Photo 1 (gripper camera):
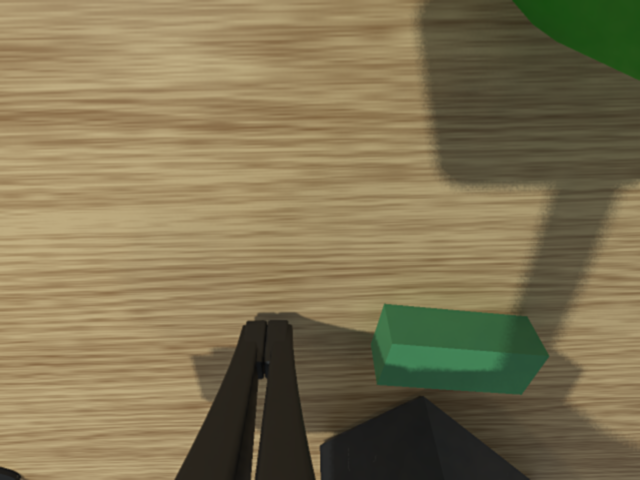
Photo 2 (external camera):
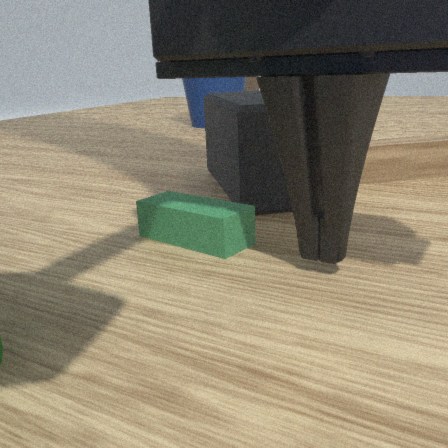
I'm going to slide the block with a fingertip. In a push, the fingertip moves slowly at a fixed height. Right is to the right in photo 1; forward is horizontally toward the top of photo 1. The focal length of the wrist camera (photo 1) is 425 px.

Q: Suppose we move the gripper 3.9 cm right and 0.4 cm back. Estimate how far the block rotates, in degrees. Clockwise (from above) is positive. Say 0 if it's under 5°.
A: 0

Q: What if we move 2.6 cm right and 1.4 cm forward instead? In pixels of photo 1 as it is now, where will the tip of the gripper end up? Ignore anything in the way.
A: [350, 294]
